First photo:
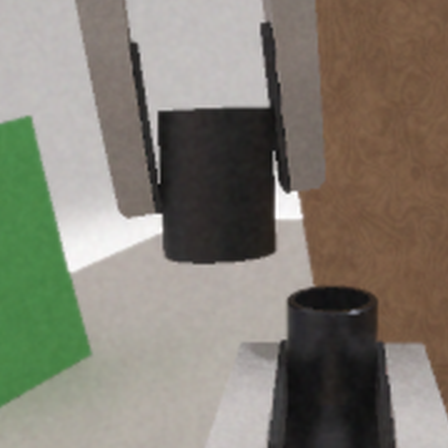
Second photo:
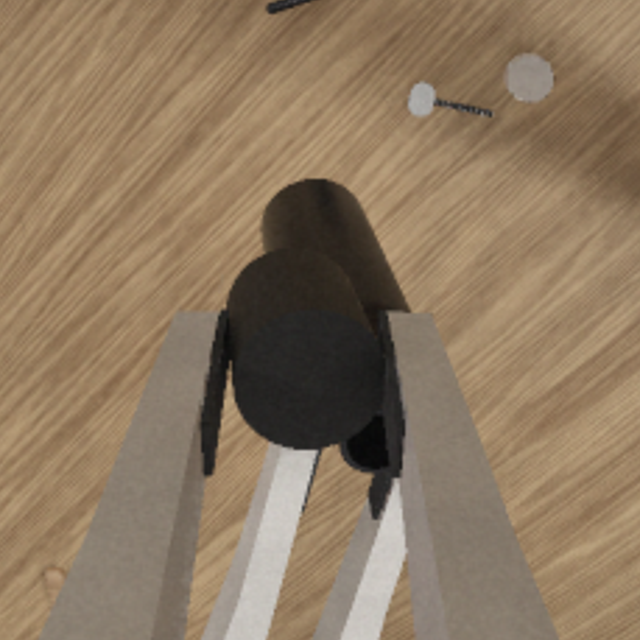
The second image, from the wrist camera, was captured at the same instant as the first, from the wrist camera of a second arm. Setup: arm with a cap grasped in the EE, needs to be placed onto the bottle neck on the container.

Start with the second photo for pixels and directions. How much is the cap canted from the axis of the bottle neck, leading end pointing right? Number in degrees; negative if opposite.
-2
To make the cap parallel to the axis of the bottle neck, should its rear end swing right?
no
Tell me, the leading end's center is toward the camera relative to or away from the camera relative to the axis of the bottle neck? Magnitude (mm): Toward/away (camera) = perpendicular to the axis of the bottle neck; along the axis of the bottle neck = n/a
toward, 30 mm
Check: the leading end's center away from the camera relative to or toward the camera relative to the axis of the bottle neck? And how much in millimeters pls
toward, 30 mm
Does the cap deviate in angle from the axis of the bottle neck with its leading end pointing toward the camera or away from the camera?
away
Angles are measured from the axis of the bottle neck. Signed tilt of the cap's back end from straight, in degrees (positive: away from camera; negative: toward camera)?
-5°
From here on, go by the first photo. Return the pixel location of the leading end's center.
x=220, y=253
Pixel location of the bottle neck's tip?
x=332, y=298
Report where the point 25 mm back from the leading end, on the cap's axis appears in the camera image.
x=215, y=115
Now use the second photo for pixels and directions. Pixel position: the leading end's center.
x=291, y=309
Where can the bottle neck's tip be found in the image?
x=379, y=442
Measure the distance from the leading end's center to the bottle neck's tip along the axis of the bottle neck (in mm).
1 mm
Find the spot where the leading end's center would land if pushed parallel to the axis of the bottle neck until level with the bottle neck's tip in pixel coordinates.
x=290, y=306
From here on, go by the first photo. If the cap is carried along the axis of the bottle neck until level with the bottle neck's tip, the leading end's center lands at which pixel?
x=220, y=259
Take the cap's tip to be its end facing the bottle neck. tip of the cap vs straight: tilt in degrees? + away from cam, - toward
-5°
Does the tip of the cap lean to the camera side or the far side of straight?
It leans to the camera side, by 5°.
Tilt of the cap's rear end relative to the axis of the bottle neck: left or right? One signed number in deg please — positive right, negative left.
0
